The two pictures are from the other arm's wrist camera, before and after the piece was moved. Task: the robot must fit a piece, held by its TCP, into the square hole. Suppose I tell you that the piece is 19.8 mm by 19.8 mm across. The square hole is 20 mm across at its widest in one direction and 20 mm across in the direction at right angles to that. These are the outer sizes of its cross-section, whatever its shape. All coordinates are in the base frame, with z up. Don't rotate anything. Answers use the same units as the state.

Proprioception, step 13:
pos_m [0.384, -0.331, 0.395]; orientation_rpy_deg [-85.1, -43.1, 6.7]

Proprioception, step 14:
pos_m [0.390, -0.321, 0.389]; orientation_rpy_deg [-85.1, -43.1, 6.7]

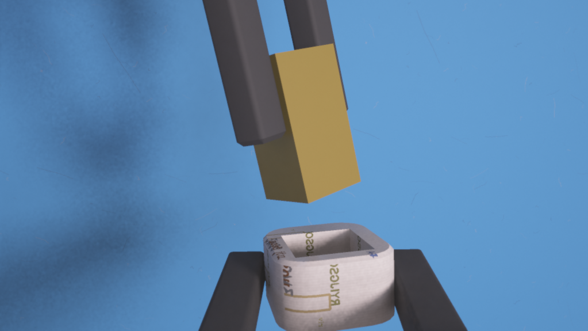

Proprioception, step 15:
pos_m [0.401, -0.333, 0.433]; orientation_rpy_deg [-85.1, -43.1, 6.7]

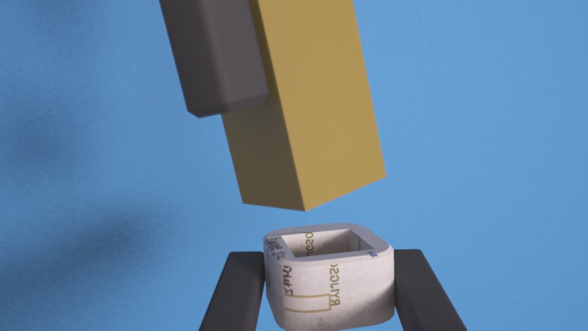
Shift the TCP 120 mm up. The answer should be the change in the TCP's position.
[0.000, 0.000, 0.120]
